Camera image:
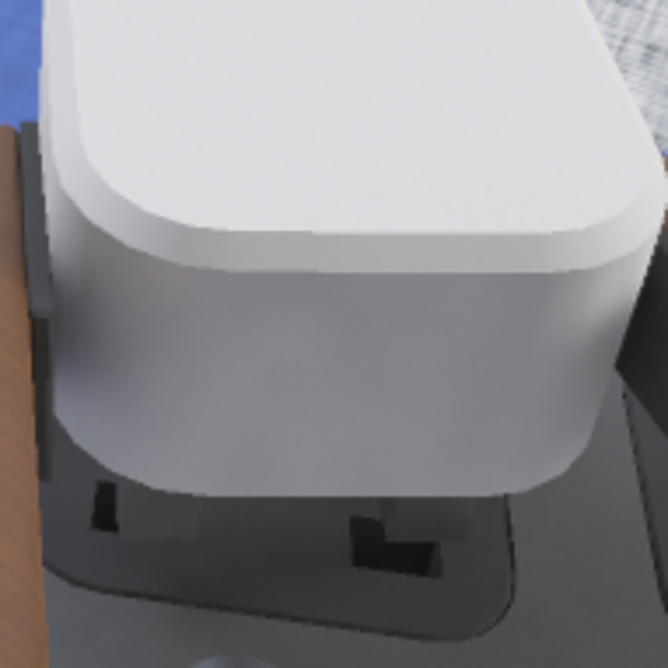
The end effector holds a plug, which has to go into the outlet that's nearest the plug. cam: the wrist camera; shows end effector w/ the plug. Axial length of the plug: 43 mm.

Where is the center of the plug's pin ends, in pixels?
(271, 433)

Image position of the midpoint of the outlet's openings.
(268, 440)

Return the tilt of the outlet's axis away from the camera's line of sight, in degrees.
40.3

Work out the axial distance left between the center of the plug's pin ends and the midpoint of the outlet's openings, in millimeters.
3.4

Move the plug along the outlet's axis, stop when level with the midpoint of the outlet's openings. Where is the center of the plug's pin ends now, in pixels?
(267, 459)

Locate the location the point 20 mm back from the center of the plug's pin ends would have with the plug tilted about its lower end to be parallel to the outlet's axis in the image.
(297, 271)

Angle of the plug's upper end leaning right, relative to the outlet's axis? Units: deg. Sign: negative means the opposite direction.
+0.2

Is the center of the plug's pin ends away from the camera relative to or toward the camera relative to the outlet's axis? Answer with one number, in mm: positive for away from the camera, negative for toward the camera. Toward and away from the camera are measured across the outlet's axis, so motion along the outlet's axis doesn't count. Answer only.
-2.1

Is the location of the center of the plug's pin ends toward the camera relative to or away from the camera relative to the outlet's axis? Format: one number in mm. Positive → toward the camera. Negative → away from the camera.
+2.1

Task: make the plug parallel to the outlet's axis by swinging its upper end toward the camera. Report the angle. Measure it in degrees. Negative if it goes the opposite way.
0.0

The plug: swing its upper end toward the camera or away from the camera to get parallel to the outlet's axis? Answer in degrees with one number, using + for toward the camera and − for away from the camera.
0.0

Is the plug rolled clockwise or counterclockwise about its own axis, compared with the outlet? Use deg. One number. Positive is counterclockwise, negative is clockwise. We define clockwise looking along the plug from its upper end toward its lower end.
+9.4
